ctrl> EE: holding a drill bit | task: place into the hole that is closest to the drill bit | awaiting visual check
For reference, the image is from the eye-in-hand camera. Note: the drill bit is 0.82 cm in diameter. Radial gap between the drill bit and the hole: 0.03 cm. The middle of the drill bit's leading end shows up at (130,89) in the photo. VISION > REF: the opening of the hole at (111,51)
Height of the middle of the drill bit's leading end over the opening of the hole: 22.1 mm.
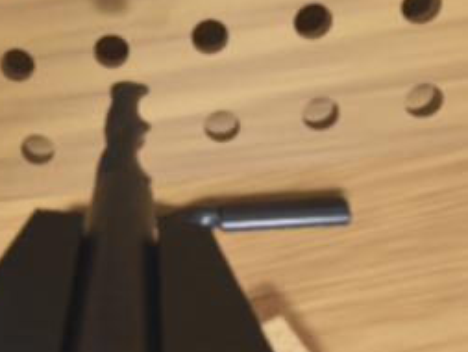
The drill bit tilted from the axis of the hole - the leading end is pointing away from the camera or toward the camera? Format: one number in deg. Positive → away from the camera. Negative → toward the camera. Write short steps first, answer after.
If it were straight, the drill bit would be seen about 24° from end-on
It's seen about 18° from end-on
Its back end leans 24 - 18 = 6° toward the camera, so its leading end points away from the camera
Answer: 6
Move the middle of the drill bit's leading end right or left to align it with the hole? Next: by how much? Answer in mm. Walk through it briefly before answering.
Leading end at (130,89), hole at (111,51)
Gap along the axis ≈ 22.1 mm
Pushed straight in, it lands at (132,52)
Its miss has a component of 21.5 px right
Scale that way ≈ 4.17 px/mm
Offset = 21.5 / 4.17 = 5.2 mm
Answer: left, 5.2 mm
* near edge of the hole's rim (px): (113,34)
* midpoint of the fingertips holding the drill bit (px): (119,238)
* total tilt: 6°
